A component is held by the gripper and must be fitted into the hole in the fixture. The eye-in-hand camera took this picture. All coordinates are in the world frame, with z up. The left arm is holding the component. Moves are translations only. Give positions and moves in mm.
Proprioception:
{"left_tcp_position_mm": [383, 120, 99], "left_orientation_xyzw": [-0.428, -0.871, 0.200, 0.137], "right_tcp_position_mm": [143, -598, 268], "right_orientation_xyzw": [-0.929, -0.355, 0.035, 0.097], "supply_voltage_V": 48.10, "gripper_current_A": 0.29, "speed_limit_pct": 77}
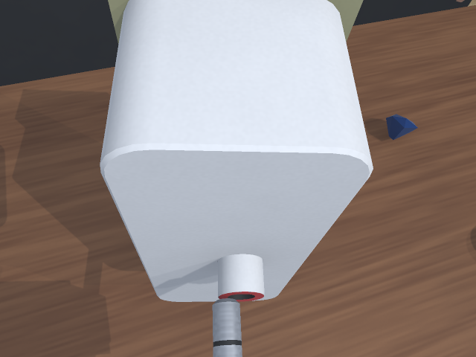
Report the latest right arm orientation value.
[-0.929, -0.355, 0.035, 0.097]

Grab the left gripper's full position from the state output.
[383, 120, 99]

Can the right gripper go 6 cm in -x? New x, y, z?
[83, -598, 268]
